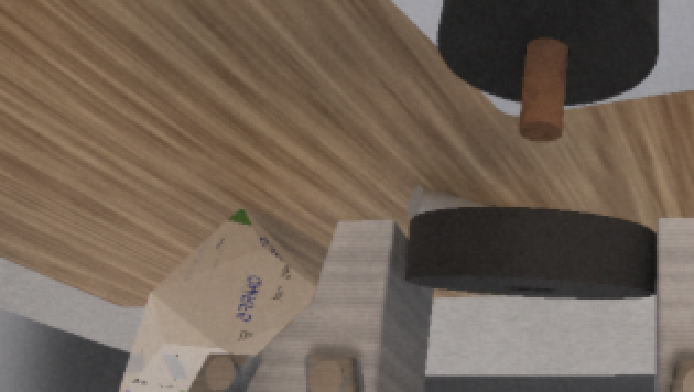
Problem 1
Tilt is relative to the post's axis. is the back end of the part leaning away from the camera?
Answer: yes
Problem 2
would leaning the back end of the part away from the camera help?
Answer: no
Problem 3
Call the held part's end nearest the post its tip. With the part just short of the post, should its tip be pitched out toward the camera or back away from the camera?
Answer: Back away from the camera
